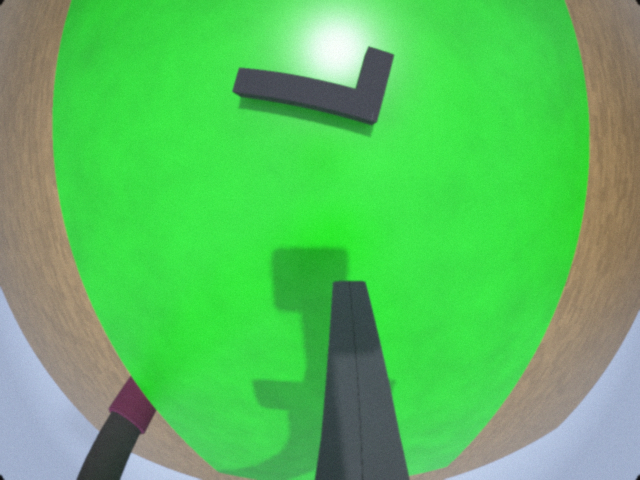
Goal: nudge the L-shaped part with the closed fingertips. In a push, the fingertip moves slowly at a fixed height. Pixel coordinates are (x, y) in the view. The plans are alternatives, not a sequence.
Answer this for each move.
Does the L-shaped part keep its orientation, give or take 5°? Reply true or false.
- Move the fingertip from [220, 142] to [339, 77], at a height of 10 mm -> false
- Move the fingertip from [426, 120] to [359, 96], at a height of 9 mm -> true
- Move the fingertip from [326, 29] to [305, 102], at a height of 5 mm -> false
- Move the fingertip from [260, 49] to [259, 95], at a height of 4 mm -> false
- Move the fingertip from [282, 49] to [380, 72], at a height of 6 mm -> false
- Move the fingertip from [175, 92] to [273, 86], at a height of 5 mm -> true
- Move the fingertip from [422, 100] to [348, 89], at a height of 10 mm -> true
